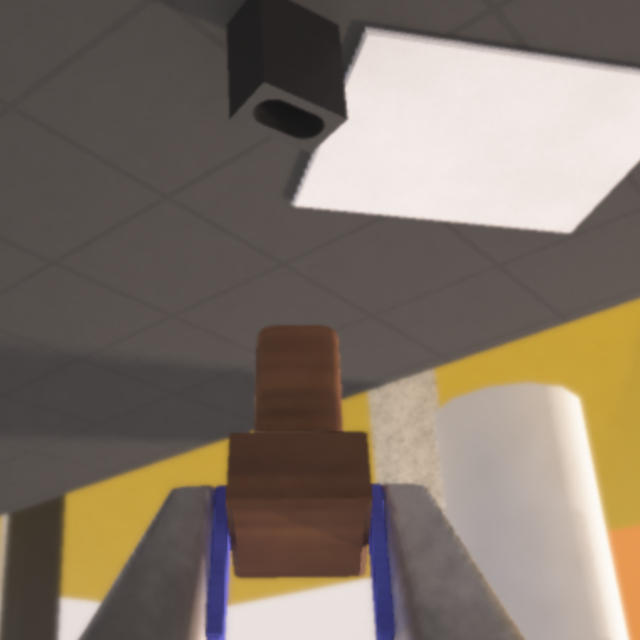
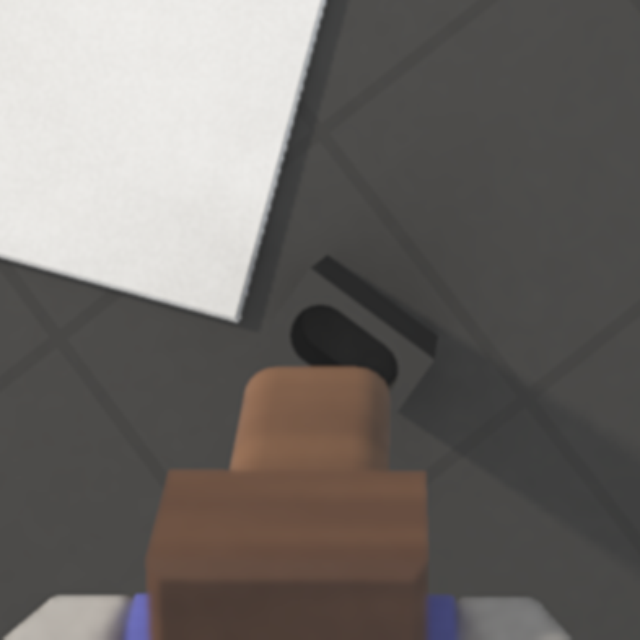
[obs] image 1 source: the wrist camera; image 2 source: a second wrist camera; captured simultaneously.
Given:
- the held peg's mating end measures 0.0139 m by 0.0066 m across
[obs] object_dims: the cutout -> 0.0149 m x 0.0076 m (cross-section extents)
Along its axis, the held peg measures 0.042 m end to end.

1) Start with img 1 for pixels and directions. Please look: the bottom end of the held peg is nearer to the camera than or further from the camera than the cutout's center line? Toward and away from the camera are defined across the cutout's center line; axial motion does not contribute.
further
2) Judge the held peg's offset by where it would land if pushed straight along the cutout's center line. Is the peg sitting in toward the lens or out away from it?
out
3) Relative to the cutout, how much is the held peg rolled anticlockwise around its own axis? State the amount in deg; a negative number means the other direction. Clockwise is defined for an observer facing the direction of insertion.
35
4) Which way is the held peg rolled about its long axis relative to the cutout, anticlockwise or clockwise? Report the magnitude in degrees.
35° anticlockwise
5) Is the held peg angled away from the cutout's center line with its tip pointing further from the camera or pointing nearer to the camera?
further
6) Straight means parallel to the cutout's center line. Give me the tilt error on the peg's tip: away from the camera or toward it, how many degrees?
Away from the camera, 20°
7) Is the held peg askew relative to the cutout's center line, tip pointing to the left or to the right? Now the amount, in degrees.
2° right
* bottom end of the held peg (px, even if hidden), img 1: [297, 335]
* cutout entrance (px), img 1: [289, 119]
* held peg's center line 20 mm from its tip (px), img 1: [298, 425]
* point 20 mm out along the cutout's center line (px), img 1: [295, 208]
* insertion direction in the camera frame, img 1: [-0.06, -0.91, 0.40]
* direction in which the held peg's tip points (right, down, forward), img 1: [-0.01, -0.73, 0.69]
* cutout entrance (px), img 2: [344, 352]
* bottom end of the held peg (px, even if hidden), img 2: [317, 393]
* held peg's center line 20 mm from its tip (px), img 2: [305, 512]
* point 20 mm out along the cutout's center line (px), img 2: [330, 376]
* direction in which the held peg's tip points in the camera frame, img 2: [-0.01, -0.26, 0.97]
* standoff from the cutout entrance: 45 mm
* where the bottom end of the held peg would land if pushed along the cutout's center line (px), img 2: [352, 336]
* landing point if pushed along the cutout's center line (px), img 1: [284, 127]
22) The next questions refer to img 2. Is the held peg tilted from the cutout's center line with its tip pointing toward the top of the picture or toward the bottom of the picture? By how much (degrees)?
20° up
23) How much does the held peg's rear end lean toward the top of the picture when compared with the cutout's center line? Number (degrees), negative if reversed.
-20
